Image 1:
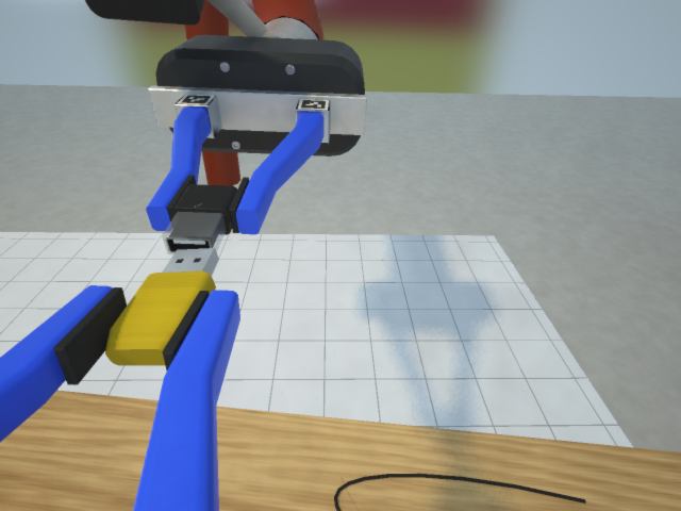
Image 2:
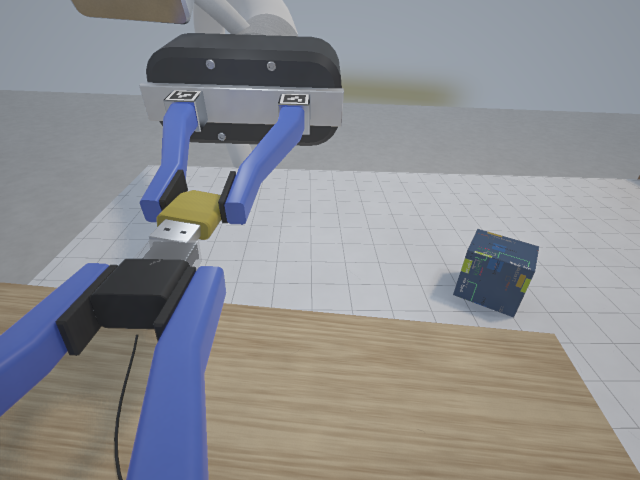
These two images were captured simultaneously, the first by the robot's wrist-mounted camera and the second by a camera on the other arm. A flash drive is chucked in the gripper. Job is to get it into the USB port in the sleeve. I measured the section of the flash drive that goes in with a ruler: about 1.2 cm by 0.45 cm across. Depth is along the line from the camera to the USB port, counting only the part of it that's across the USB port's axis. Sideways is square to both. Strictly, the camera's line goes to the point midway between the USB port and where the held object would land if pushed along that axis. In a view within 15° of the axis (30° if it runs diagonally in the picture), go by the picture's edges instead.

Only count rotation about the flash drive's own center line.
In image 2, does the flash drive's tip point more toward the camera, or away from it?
toward

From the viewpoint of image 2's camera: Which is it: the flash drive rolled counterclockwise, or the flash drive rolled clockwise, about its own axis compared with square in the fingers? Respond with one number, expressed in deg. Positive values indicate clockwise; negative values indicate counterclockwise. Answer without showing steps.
8

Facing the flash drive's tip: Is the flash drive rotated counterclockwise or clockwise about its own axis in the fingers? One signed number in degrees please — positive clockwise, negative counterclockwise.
8

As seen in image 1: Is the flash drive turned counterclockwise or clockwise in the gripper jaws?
counterclockwise

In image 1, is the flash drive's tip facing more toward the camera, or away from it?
away
